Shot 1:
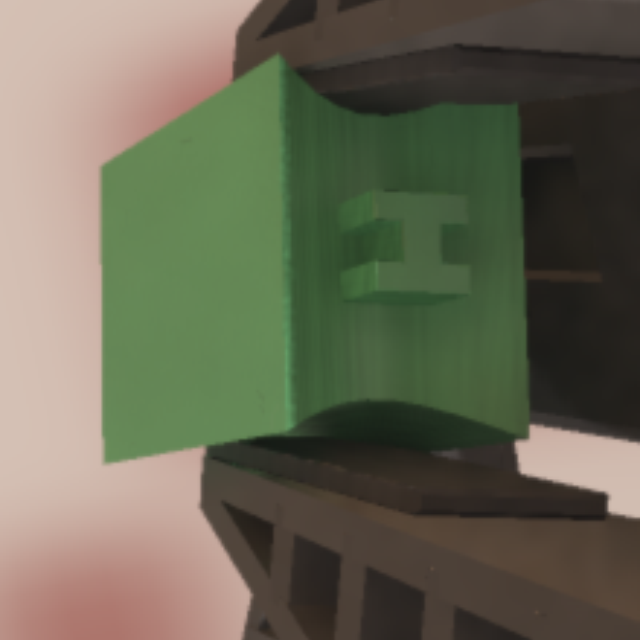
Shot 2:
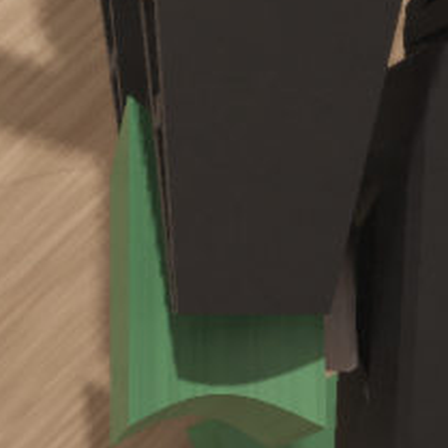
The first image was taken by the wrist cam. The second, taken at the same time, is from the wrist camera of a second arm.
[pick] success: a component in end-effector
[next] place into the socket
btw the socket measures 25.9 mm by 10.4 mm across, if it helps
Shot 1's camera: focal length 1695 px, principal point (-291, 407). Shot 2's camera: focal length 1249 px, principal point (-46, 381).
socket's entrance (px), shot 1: (504, 213)
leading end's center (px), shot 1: (460, 295)
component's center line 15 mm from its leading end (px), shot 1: (312, 287)
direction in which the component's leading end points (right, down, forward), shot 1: [0.99, 0.03, 0.16]
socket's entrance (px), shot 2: (361, 287)
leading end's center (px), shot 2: (347, 287)
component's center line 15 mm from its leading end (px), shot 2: (224, 286)
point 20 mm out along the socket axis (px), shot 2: (205, 283)
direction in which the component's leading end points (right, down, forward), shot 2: [1.00, 0.01, -0.06]
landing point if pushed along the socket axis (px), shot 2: (377, 288)
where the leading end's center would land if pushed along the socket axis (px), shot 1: (495, 296)

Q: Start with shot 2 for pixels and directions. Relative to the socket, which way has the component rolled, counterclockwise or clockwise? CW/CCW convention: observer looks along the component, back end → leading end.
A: counterclockwise

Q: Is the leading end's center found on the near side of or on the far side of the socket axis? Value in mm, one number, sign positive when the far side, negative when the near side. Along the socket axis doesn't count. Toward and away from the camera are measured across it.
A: -7.9
